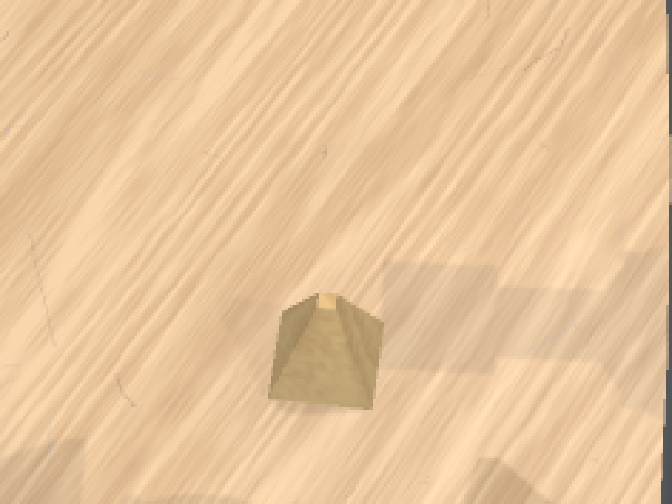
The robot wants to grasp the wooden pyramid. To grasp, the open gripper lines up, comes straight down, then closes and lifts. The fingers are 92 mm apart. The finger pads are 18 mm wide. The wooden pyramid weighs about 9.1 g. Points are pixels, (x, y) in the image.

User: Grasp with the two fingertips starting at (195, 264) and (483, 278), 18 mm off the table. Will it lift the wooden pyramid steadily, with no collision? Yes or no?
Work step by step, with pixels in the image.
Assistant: Way in: clear.
Between the pads: nothing. They close 4 mm to the side of it.
Answer: No
